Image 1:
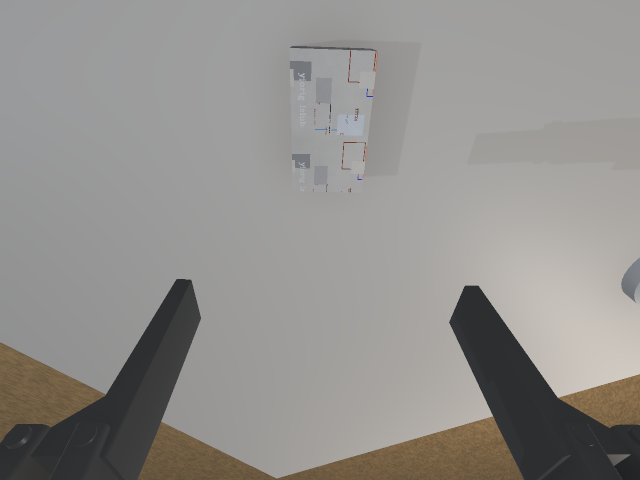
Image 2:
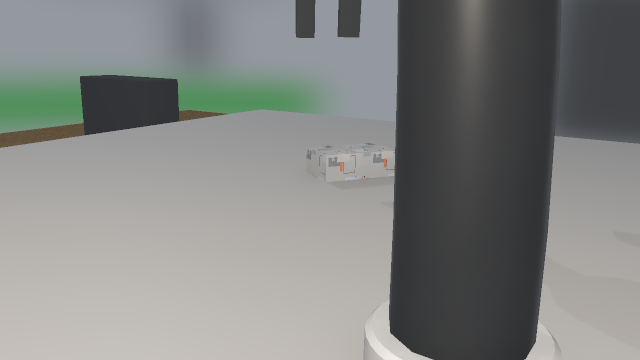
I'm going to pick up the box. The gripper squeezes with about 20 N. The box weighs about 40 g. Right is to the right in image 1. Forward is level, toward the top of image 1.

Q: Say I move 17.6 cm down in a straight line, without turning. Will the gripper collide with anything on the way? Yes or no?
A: Yes
